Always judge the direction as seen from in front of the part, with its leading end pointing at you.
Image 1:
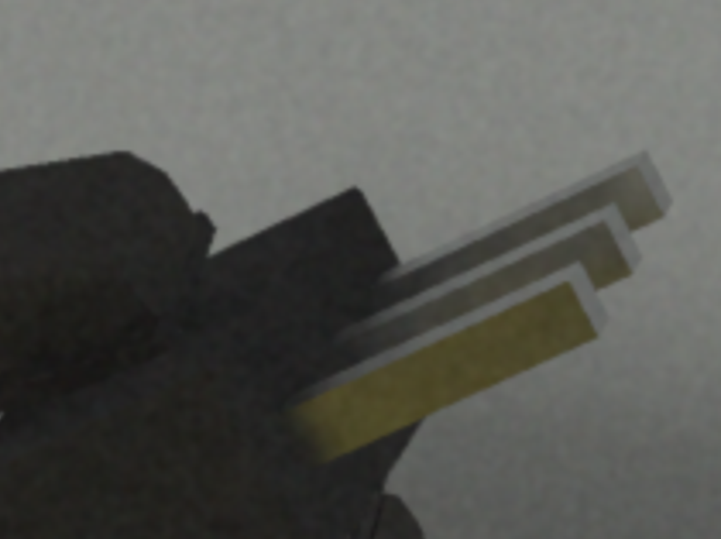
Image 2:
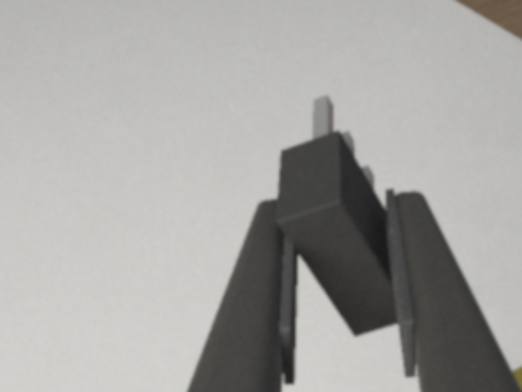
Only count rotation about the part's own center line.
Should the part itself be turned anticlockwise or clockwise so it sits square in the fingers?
anticlockwise
